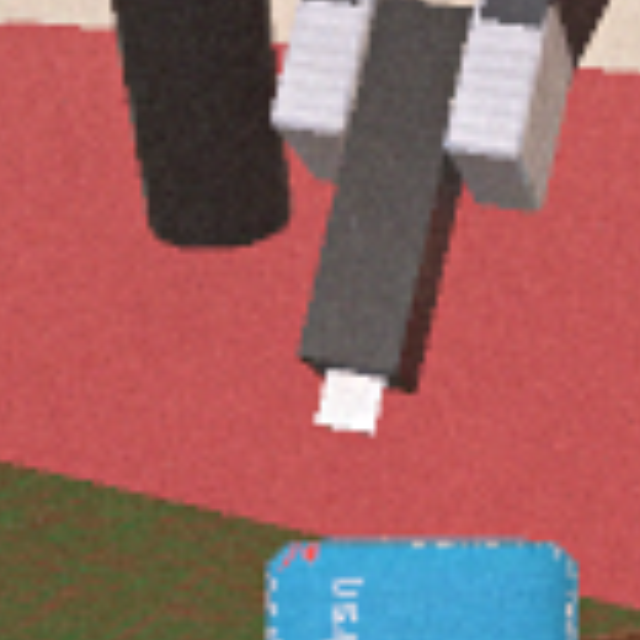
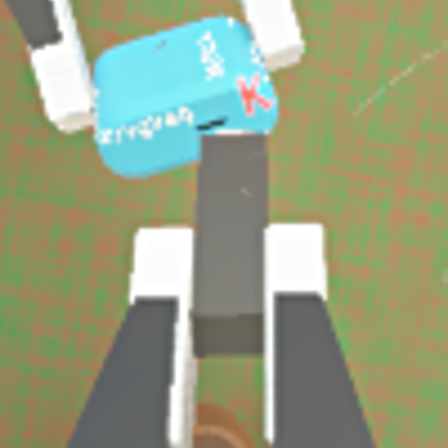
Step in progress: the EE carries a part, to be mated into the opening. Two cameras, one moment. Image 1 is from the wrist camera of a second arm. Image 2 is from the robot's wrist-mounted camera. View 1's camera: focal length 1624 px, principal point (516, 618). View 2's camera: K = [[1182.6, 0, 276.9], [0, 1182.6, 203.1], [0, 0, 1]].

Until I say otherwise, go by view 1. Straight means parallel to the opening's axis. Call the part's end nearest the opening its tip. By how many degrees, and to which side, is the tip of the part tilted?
13° to the left

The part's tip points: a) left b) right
a

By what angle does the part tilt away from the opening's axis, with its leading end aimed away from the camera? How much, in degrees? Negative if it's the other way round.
-12

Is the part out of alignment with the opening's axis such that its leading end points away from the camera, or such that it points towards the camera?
Towards

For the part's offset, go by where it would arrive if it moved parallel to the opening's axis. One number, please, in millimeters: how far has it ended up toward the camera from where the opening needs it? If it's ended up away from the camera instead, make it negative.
+2.3 mm

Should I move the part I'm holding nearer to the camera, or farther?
I should move it farther.

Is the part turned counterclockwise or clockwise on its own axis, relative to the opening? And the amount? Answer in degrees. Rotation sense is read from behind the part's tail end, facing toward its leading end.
Can't tell exactly from this view: somewhere between 35° clockwise and 2° clockwise. A closer look or another angle would help.
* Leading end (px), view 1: (345, 429)
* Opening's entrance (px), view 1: (384, 543)
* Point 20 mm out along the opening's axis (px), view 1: (381, 314)
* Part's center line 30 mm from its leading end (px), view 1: (419, 98)
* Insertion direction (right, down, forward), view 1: [0.00, 0.99, 0.14]
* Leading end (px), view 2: (235, 132)
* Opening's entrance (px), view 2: (211, 125)
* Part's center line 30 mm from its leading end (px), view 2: (230, 290)
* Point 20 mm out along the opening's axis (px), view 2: (228, 185)
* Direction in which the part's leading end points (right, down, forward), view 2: [-0.01, -0.68, 0.73]
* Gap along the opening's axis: 10.2 mm
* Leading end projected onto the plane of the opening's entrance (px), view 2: (226, 103)
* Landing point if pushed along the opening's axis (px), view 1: (347, 546)
